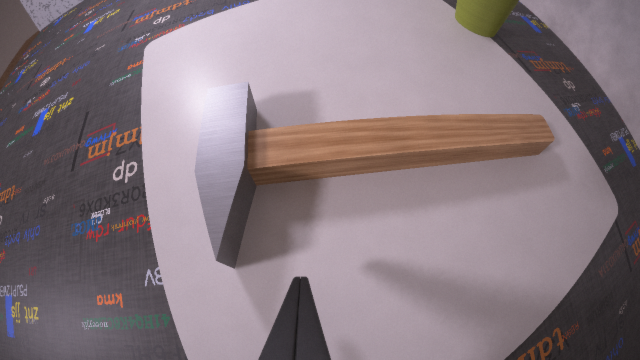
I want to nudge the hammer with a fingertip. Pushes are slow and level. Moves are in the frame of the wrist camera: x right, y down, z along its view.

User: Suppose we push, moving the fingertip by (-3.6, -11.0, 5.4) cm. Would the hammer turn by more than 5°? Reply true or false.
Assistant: false
